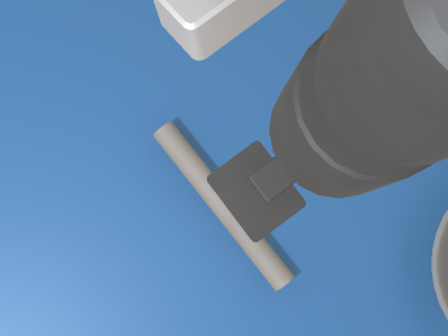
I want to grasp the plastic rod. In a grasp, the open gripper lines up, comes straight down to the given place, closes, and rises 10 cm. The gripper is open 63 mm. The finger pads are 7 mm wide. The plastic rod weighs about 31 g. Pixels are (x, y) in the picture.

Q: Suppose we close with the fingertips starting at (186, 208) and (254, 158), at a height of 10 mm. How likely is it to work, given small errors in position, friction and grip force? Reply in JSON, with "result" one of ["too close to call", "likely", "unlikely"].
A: {"result": "too close to call"}
